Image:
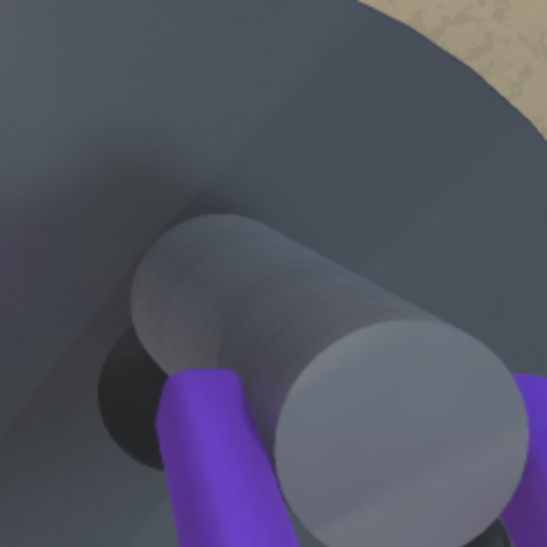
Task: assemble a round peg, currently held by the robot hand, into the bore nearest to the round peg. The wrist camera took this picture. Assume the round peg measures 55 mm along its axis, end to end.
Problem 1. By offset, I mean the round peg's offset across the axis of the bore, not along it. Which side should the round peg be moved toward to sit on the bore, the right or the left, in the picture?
left
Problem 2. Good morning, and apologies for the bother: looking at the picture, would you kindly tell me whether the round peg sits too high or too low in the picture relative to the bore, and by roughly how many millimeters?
Too high, by 12.2 mm
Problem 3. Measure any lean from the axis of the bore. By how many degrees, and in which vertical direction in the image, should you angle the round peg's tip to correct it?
1.8° up
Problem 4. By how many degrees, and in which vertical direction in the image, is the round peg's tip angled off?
1.8° down
